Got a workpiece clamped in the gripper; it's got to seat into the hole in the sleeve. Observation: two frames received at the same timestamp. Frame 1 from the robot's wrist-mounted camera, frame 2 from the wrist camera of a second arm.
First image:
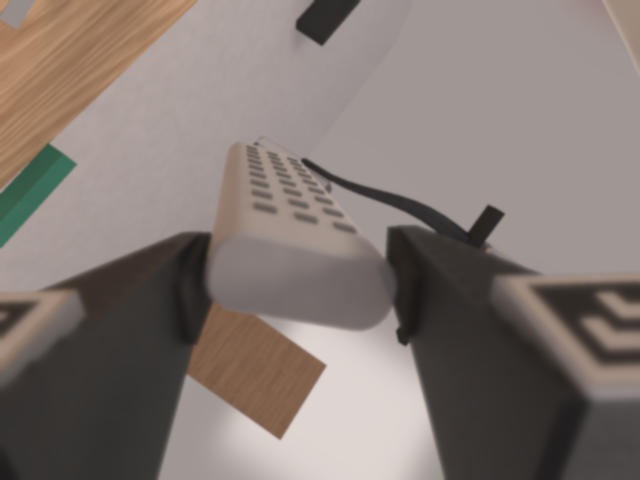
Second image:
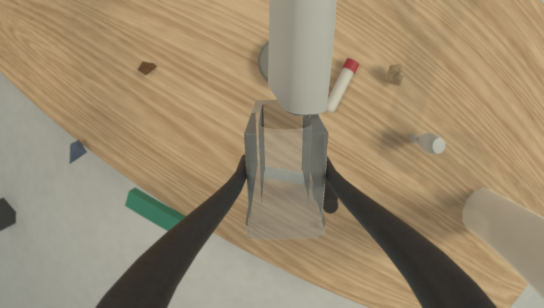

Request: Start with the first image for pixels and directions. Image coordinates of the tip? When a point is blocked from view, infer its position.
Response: (265, 165)

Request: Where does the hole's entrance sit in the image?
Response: (283, 185)

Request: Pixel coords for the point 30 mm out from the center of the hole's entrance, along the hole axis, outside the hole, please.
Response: (278, 196)

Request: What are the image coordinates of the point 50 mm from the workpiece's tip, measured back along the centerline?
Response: (273, 188)

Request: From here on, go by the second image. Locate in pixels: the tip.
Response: (294, 96)

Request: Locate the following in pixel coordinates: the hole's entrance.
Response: (284, 112)

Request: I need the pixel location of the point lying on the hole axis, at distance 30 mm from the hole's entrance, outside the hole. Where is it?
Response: (283, 27)

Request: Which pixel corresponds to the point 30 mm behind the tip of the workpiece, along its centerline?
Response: (298, 20)

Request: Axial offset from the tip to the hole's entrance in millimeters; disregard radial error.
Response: 3.3 mm

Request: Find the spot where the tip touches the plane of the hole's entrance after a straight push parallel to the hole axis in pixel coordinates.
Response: (294, 104)

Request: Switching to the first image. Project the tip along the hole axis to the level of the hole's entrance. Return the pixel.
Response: (265, 164)

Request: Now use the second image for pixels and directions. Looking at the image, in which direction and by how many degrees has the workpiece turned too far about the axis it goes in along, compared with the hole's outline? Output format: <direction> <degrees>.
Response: counterclockwise 13

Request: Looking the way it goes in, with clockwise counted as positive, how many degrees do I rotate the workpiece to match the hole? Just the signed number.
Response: +13

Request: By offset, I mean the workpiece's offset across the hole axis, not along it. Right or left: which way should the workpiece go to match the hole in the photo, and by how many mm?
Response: Left, 3.8 mm

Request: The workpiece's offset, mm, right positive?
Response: 3.8 mm

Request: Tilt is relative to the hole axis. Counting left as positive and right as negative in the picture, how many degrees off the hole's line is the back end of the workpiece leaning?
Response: -3°

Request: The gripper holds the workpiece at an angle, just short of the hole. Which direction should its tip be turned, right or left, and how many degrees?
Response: Right, 3 degrees

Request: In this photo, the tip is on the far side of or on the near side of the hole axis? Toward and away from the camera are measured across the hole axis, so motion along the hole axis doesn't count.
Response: far side

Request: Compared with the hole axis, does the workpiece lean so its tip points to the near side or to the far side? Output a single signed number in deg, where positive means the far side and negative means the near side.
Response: 10

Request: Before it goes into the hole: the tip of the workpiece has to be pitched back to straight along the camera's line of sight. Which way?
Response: Toward the lens

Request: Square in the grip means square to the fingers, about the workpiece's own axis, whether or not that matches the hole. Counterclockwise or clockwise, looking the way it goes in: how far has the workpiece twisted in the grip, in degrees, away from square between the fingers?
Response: clockwise, 19 degrees

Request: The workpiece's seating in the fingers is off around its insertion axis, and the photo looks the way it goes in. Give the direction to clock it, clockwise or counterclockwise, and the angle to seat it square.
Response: counterclockwise, 19°

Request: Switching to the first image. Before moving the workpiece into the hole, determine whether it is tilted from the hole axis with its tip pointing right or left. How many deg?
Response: left, 10°
